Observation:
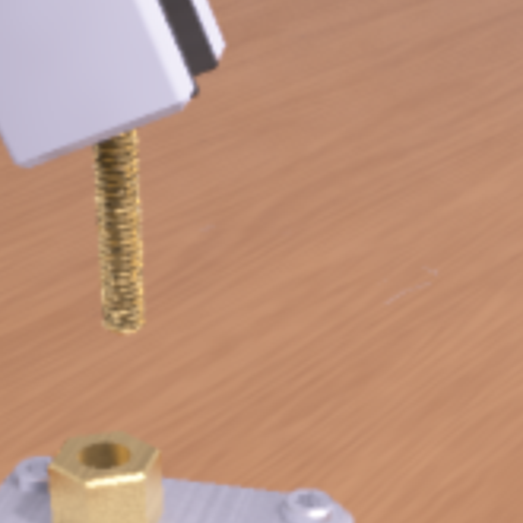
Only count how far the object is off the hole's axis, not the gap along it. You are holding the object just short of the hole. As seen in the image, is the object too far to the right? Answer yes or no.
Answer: Yes
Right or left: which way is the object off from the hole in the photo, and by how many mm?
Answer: Right, 3.2 mm
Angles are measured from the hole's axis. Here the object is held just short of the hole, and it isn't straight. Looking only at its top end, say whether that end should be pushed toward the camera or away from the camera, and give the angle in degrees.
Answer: Away from the camera, 5°
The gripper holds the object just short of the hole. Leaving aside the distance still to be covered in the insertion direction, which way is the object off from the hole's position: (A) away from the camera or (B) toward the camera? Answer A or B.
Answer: A
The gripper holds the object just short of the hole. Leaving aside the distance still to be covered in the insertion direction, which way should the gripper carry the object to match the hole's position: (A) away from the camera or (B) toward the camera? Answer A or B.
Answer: B
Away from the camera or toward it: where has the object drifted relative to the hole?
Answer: Away from it
